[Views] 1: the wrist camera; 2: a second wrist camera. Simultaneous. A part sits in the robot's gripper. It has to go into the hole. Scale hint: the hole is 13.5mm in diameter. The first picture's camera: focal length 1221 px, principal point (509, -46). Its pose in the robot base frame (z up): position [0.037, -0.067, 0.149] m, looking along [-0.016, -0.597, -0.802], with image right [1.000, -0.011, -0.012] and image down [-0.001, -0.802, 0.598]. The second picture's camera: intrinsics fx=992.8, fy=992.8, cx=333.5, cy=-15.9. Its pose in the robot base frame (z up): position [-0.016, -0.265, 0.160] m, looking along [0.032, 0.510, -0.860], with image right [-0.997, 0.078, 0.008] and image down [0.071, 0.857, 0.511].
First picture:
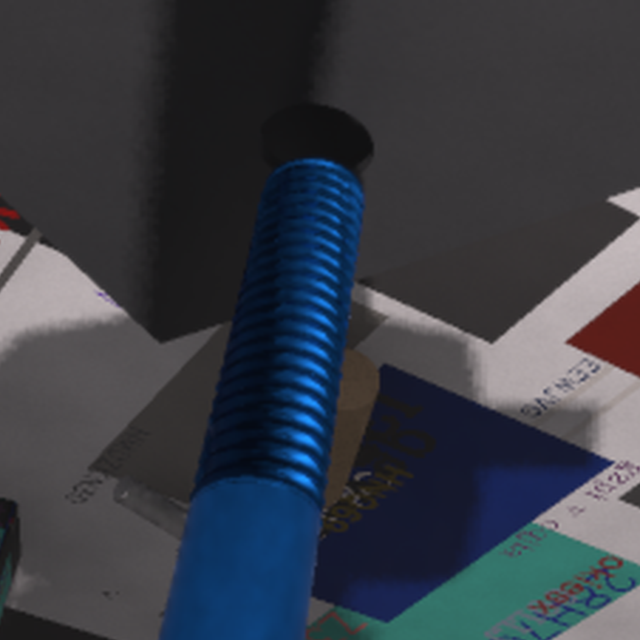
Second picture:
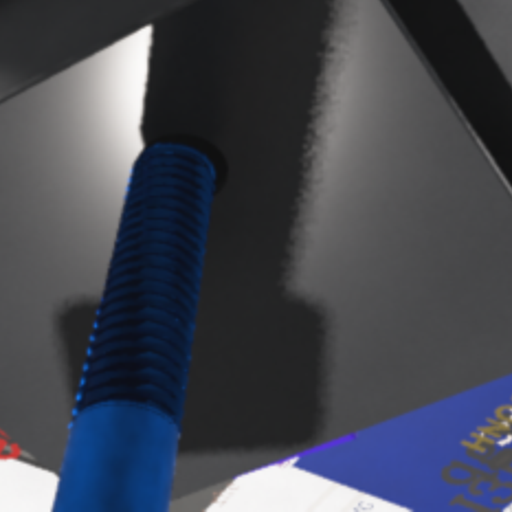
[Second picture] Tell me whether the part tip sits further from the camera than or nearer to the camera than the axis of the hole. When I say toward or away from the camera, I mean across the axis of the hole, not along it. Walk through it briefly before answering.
The second picture: tip at (174, 171), hole at (182, 169)
The first picture: tip at (314, 192), hole at (315, 146)
Let g be the gap along the axis, d the offset away from the second picture's camera, and s the offset to the right in the second picture
s ≈ -1.1 mm
In the second picture it looks 0.4 mm out along the axis: 0.67 g + 0.74 d = 0.4
In the first picture it looks 5.2 mm out along the axis: 0.72 g - 0.69 d - 0.04 s = 5.2
Solving: g = 4.1 mm, d = -3.2 mm
Final answer: Nearer
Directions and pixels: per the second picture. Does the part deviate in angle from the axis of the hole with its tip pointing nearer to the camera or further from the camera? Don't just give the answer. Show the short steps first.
If it were straight, the part would be seen about 42° from end-on
It's seen about 45° from end-on
Its back end leans 45 - 42 = 3° further from the camera, so its tip points nearer to the camera
Final answer: Nearer
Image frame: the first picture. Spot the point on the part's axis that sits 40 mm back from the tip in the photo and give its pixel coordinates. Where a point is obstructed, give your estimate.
(254, 519)
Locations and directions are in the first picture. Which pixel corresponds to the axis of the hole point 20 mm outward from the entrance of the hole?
(288, 286)
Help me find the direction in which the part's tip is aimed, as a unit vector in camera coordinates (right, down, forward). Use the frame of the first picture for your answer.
[0.00, -0.56, 0.83]
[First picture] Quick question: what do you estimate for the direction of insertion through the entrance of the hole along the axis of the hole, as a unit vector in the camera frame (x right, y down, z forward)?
[0.01, -0.60, 0.80]
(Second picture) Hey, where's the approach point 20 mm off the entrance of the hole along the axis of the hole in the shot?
(163, 273)
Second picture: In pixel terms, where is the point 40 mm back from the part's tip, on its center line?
(124, 436)
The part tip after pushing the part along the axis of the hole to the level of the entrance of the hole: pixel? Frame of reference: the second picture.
(178, 152)
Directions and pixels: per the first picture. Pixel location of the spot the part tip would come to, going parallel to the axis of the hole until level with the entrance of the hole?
(319, 166)
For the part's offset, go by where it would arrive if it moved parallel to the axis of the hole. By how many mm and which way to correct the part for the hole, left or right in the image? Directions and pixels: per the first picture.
0.9 mm left
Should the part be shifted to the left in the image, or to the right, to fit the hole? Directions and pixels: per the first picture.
It should be shifted to the left.
